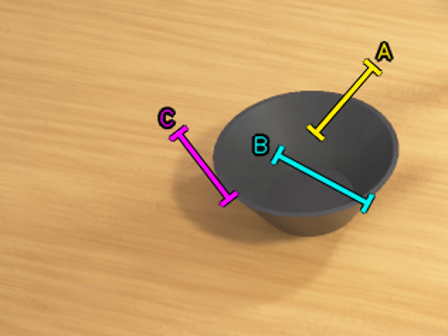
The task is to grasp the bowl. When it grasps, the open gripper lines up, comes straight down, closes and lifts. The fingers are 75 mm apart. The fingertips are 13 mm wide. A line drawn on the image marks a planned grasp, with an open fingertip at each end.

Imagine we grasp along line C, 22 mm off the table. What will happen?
A finger hits the bowl on the way in.
